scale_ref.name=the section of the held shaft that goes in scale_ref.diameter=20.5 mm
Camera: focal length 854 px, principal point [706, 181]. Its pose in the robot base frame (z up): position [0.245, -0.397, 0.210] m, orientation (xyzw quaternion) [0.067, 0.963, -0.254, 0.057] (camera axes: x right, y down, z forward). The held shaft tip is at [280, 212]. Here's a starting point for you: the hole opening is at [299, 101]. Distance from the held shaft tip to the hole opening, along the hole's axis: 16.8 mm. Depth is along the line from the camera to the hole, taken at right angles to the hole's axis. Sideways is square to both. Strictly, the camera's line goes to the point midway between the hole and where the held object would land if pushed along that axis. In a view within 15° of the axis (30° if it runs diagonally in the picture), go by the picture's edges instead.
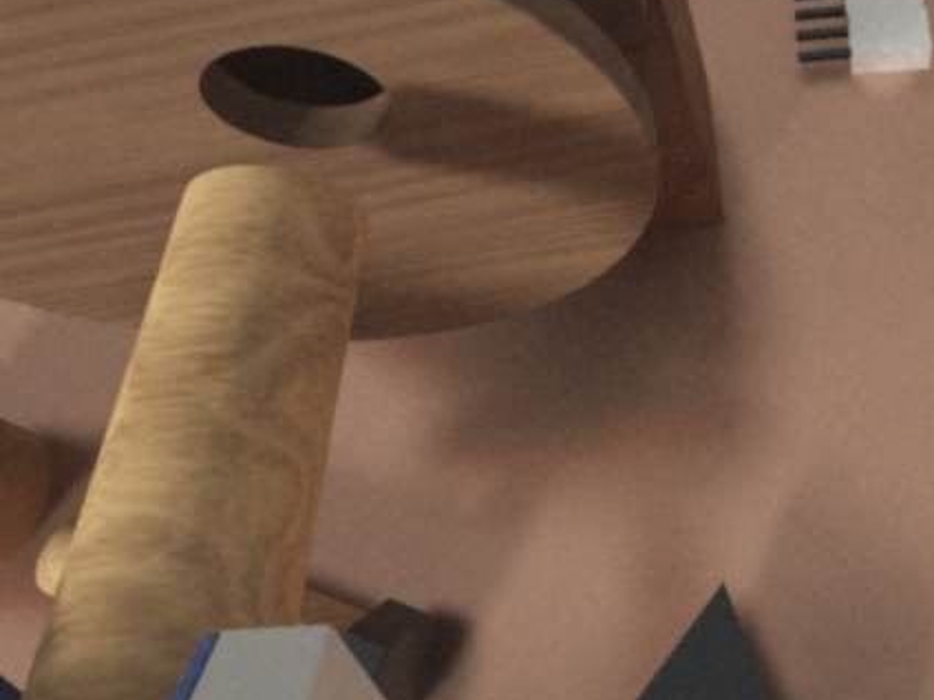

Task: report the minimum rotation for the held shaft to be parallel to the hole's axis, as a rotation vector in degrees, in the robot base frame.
[-4, 0, 2]
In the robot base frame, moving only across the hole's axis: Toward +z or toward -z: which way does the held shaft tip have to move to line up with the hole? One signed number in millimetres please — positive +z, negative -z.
-0.3
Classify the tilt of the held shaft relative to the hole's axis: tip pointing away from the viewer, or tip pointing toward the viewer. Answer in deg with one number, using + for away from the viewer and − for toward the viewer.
+1.9
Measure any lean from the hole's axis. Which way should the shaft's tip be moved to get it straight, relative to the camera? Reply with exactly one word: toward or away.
toward
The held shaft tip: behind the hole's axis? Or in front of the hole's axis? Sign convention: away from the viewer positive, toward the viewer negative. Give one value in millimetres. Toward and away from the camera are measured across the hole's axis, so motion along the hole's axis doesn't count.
-0.4
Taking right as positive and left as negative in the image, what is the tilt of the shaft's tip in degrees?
3.5°
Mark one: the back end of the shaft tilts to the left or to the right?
left
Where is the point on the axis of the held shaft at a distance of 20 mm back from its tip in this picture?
[241, 369]
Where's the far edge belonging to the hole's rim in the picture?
[291, 146]
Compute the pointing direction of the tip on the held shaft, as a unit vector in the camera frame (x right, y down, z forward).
[-0.06, -0.83, 0.55]
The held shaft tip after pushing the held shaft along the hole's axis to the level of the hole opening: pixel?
[298, 100]
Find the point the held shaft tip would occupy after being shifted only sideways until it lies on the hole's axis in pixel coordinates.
[280, 213]
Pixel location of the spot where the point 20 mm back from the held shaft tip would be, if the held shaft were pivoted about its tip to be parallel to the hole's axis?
[253, 372]
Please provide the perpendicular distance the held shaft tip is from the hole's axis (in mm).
0.4 mm
